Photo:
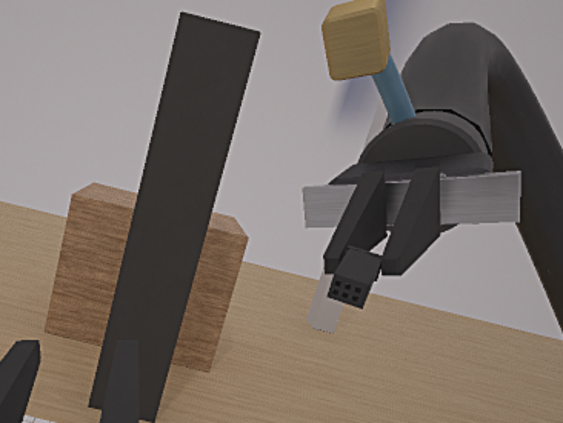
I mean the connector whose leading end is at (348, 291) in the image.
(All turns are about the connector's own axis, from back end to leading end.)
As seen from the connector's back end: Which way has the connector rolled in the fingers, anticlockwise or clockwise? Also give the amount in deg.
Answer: Anticlockwise, 20 deg
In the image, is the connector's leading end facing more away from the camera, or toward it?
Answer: Toward
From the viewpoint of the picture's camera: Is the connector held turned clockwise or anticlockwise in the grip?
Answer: Clockwise
